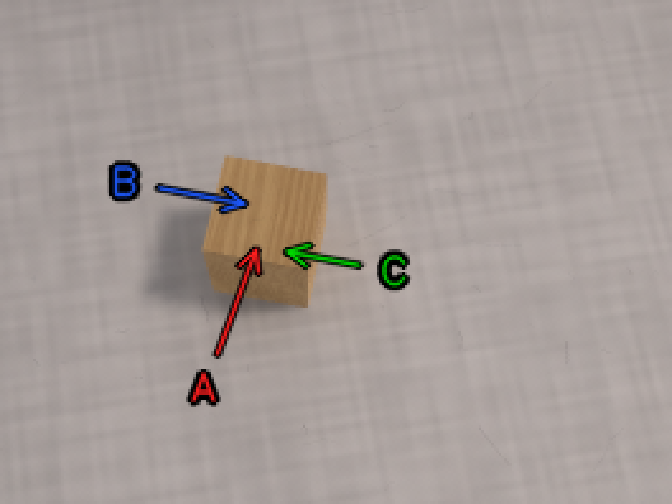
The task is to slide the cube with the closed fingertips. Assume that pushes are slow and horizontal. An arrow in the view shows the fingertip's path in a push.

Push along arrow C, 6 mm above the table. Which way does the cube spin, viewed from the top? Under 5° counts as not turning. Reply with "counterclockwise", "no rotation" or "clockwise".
no rotation
